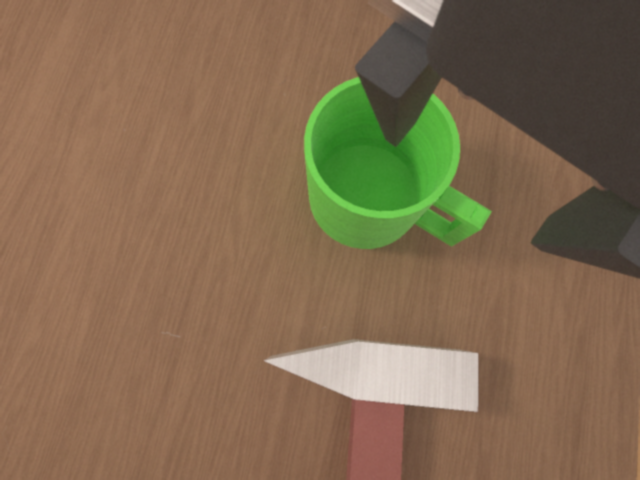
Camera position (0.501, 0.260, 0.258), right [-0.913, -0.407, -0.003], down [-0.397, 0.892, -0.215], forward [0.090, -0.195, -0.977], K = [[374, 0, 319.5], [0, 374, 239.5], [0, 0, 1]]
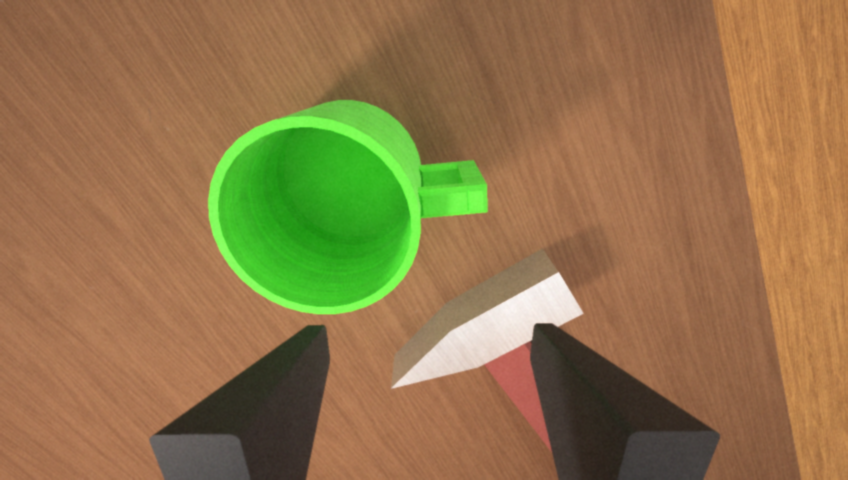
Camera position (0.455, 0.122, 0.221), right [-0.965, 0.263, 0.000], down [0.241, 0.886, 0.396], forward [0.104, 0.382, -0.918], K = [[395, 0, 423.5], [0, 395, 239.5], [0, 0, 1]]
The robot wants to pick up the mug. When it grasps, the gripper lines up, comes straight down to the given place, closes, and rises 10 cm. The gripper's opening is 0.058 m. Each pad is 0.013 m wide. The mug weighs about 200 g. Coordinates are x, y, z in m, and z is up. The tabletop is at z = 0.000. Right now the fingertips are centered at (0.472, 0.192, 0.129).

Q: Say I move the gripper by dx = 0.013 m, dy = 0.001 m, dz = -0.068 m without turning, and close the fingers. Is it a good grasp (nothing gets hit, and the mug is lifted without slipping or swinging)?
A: Yes.

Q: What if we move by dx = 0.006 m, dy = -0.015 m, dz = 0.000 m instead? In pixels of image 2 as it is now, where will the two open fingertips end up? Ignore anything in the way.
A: (289, 304) and (502, 302)
